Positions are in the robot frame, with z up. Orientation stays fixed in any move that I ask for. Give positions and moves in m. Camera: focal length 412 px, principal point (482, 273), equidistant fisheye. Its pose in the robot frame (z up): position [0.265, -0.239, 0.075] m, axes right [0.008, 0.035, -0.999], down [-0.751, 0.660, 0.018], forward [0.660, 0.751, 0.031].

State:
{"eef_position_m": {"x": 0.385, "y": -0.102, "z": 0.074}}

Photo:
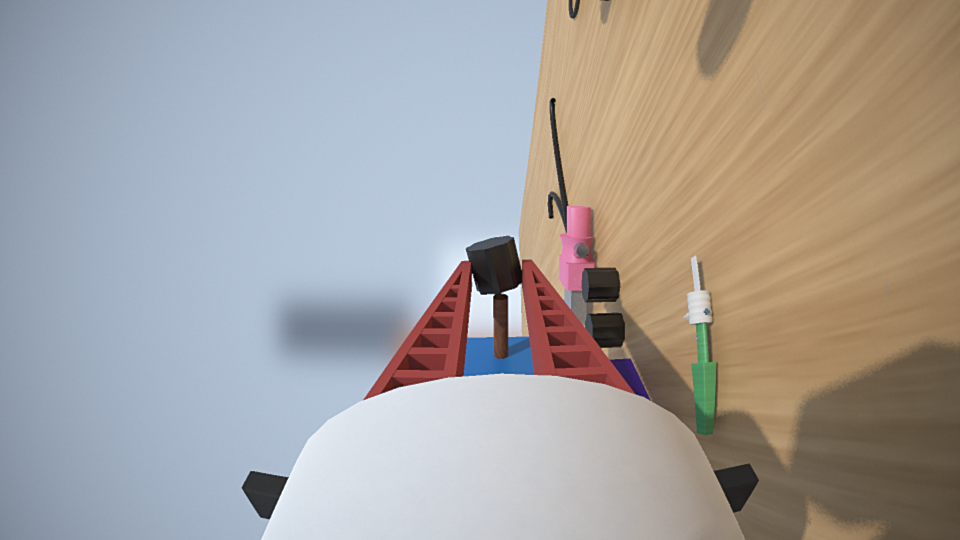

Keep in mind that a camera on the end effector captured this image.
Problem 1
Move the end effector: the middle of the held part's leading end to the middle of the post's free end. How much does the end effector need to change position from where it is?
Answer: {"x": -0.002, "y": 0.005, "z": 0.000}
